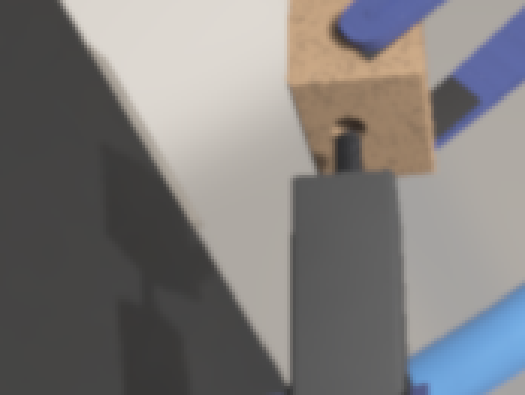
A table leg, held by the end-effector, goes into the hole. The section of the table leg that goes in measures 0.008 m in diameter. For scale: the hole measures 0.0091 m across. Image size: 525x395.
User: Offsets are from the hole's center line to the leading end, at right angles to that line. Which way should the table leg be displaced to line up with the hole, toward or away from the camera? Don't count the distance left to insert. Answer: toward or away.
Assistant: away
